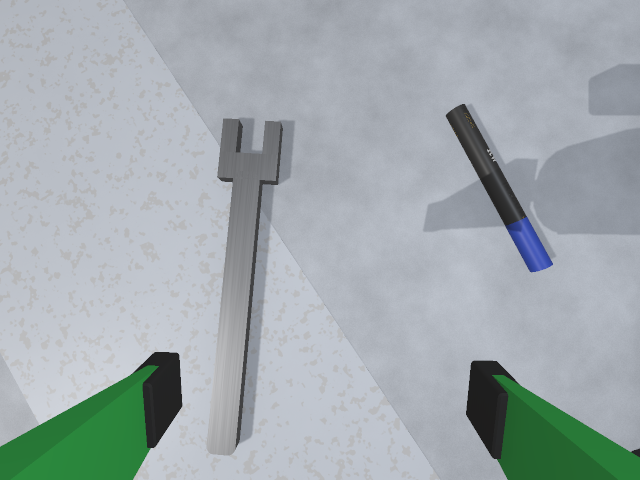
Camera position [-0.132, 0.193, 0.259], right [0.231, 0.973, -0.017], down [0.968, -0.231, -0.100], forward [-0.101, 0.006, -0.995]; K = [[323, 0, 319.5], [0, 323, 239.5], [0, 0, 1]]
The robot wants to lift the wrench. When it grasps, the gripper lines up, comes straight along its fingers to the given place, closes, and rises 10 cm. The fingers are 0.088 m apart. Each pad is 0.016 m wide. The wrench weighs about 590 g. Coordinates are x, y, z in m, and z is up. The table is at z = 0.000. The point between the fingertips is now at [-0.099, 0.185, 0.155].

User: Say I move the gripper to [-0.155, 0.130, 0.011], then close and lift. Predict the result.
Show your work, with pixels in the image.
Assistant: Open fingertips: [182, 260] and [296, 263]
Their height above the table: 0.011 m
Way in: clear.
The fingers overlap it by 0.003 m from their tips.
Width at the pads: 0.021 m
Once gripped, the pads press on it about 5° from head-on.
Weight: about 590 g
Center of mass: [240, 263]
The pads can hold that.
Answer: It's held firmly, and lifts cleanly.

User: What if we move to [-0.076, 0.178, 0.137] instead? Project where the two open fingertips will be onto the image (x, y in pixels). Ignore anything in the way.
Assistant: [198, 431] and [443, 438]

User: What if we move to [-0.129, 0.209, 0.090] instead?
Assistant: [271, 269] and [441, 272]
